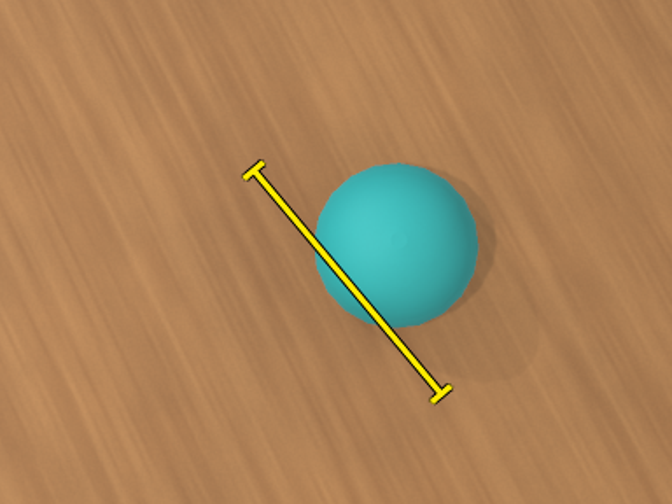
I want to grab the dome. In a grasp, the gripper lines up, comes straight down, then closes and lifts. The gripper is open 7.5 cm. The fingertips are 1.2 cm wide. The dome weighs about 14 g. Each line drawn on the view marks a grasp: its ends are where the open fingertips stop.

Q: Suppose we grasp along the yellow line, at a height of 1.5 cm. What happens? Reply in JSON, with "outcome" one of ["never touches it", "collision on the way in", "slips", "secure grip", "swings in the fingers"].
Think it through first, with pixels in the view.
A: Open fingertips: [253, 170] and [441, 394]
Way in: clear.
The fingers overlap it by 0.5 cm from their tips.
They meet a corner or a slope.
That's too steep for friction to hold.
Answer: {"outcome": "slips"}
